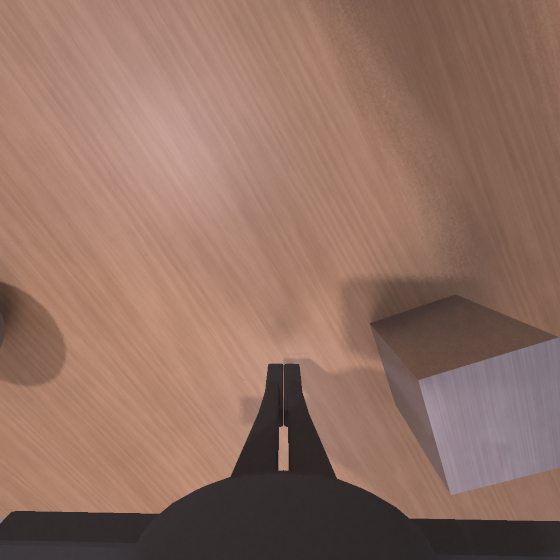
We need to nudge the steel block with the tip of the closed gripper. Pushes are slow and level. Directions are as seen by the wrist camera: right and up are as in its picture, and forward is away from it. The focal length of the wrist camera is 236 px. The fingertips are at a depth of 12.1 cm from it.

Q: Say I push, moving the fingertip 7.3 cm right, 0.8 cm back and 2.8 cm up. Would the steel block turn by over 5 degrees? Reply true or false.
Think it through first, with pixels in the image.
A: The push goes from (283, 370) to (436, 317).
In the image, it goes mostly right.
The center of mass is at (453, 380). Projected to the push's height, it's at (441, 369).
The push's line passes above the center of mass.
Pushing right, above the center of mass, turns it clockwise.
Answer: true

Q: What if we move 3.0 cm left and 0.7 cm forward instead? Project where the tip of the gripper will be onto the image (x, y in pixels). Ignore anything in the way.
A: (228, 365)

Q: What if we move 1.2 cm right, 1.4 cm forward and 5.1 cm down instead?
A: (304, 449)
